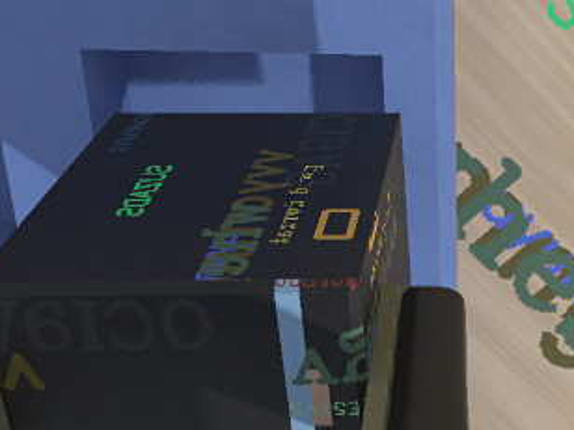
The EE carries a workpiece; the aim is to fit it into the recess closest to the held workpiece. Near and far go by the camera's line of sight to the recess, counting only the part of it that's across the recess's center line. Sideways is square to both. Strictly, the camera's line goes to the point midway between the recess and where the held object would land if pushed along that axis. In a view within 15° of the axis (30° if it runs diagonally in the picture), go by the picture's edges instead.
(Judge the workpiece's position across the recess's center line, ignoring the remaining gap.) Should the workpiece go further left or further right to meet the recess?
left
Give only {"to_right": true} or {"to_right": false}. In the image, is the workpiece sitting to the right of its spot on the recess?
{"to_right": true}
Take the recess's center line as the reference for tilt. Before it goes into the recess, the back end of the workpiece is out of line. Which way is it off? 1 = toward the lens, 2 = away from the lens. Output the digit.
2
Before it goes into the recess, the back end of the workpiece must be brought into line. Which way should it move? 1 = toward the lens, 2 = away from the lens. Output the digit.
1
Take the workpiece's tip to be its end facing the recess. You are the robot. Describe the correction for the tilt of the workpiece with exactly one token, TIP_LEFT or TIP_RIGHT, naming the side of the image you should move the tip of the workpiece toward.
TIP_RIGHT
